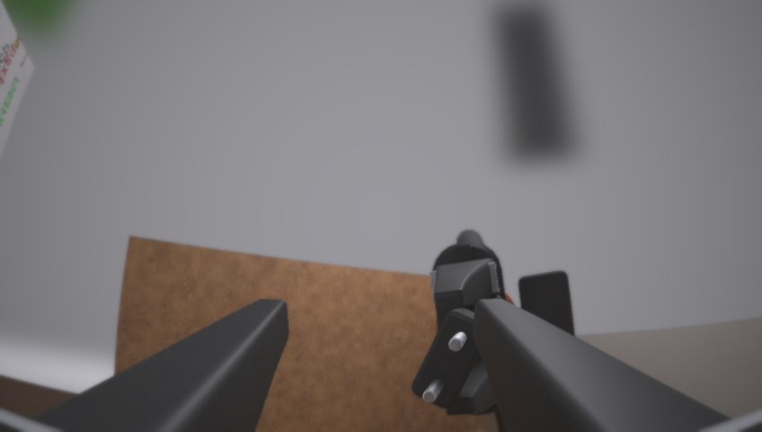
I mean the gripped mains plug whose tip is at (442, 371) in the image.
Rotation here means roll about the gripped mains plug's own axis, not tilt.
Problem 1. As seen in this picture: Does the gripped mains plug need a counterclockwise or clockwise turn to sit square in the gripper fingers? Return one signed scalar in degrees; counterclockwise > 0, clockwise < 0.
32
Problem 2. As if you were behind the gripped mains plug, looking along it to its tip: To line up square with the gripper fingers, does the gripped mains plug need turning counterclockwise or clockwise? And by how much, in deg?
32° clockwise
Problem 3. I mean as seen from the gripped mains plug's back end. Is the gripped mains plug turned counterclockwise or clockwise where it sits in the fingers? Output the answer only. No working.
Counterclockwise
